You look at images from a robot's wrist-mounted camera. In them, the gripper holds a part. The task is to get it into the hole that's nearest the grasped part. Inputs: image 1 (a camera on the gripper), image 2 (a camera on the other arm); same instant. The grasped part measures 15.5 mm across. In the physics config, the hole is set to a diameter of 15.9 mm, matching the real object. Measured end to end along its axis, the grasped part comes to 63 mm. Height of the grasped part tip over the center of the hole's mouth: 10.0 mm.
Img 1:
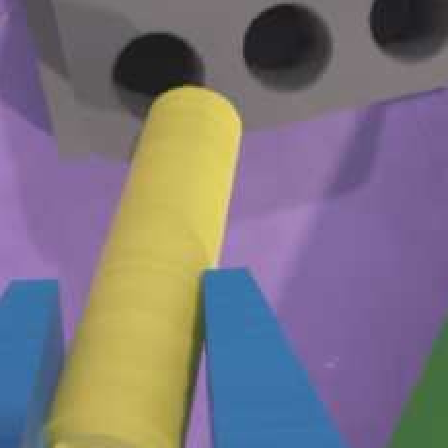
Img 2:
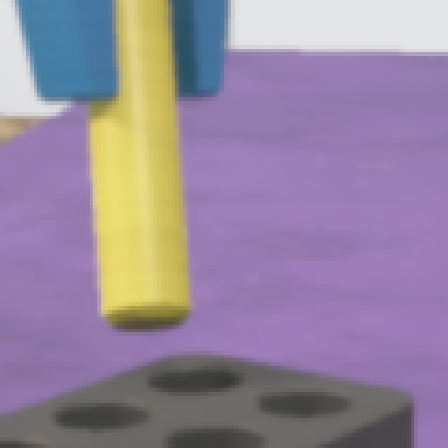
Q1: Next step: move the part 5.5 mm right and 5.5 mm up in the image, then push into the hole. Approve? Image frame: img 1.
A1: No. That move goes the wrong way. Tilt the part's back end 15 degrees right and 23 degrees up in the image, pivoting on its tip. Shift the part 5.5 mm left and 5.5 mm up in the image. Then slide it straight in.
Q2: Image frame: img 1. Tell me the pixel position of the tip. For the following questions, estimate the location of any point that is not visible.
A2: [195, 120]
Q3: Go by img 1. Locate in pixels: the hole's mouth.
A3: [157, 77]
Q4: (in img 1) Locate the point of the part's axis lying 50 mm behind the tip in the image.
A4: [131, 370]
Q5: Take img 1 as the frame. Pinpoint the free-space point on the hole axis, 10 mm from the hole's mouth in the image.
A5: [162, 88]
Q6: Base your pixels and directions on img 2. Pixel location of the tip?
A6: [147, 324]
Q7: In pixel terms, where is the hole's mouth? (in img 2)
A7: [194, 379]
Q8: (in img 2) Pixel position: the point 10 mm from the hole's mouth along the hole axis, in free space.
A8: [192, 324]
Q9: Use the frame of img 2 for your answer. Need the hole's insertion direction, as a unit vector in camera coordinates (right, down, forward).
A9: [-0.01, 0.95, 0.33]
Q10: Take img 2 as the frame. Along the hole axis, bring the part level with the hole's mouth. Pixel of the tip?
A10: [150, 379]
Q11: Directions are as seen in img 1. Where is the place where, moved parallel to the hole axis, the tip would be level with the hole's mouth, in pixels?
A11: [189, 107]
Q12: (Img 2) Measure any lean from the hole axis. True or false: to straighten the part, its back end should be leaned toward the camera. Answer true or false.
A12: true
